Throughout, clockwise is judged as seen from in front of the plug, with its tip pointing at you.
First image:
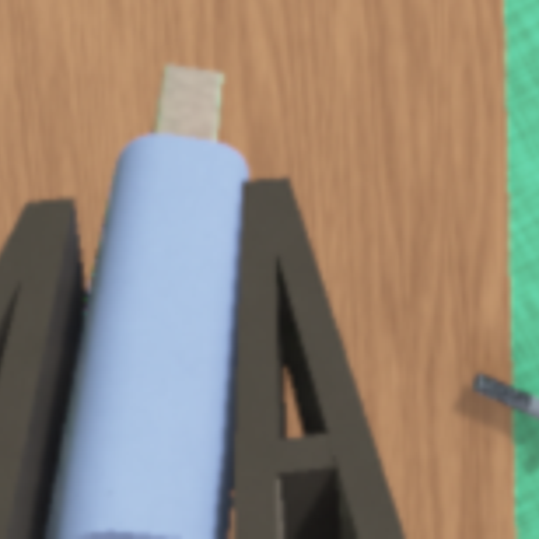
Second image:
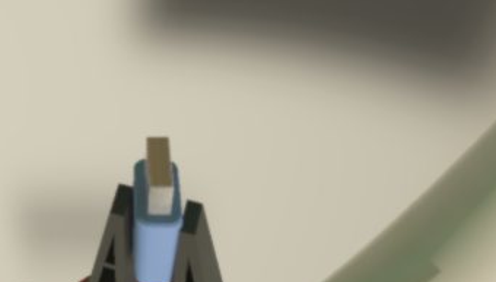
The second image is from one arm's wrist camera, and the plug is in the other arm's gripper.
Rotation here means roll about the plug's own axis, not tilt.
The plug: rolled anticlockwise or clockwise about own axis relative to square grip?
Anticlockwise
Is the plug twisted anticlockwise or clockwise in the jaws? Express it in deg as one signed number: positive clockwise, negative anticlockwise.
-16
